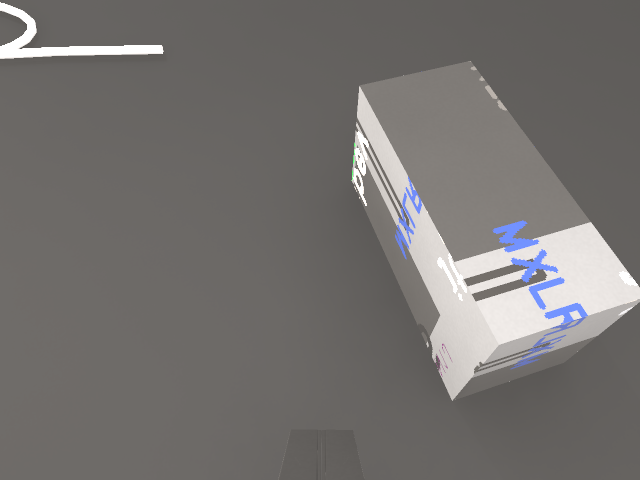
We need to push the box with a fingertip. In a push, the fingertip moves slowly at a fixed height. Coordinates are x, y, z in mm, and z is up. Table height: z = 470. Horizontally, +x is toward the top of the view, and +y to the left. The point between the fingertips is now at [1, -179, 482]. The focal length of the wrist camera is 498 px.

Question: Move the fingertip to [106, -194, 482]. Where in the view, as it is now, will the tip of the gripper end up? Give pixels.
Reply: [364, 122]

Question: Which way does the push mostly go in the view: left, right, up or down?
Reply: up

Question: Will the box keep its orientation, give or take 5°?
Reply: No

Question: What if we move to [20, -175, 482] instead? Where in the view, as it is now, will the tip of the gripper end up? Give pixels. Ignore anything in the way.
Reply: [305, 367]
